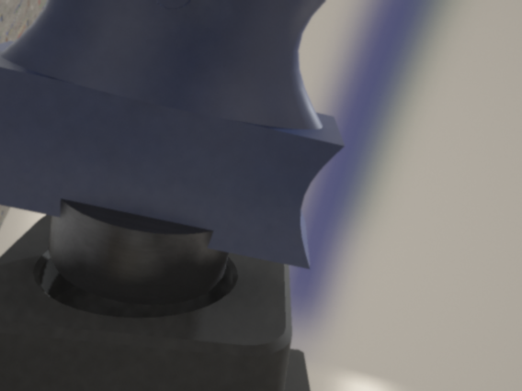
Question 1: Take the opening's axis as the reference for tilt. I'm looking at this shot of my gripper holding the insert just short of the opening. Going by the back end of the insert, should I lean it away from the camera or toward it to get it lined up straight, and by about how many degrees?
Away from the camera, 3.1°
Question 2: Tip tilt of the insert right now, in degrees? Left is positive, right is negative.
+5.7°
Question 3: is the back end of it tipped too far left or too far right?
right
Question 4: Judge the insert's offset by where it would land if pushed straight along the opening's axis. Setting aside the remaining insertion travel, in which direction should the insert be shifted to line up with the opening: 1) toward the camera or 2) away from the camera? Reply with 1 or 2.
2
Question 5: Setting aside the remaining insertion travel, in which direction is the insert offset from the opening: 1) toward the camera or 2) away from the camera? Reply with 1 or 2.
1
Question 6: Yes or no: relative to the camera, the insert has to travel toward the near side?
No
